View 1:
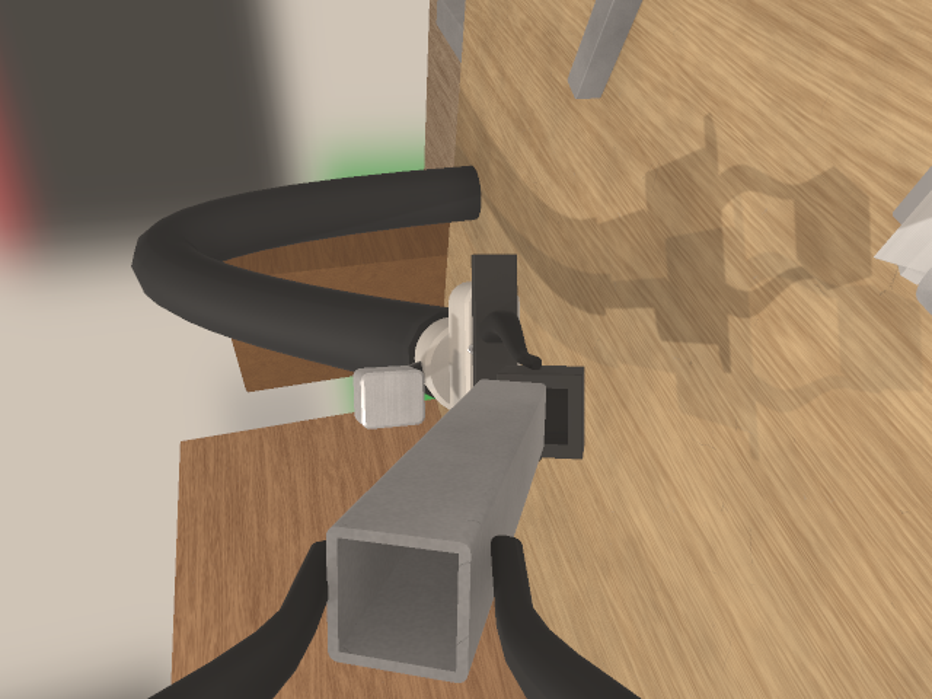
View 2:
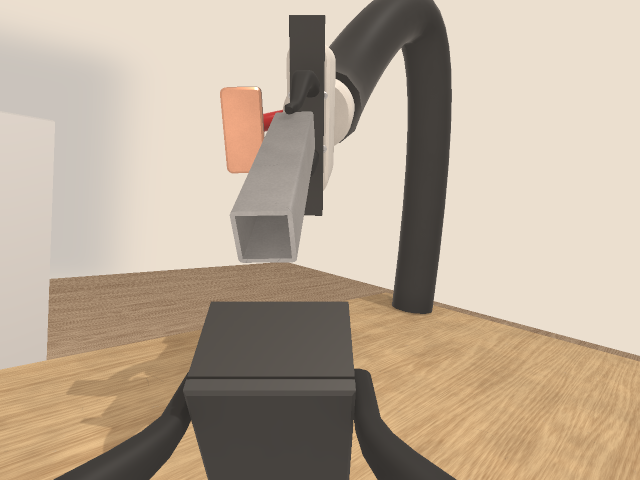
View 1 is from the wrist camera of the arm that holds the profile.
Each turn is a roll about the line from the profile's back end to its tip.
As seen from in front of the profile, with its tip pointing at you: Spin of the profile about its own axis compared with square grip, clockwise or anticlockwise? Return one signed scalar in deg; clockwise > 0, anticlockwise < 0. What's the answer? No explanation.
-2.9
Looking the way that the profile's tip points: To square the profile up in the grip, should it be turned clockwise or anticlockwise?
anticlockwise
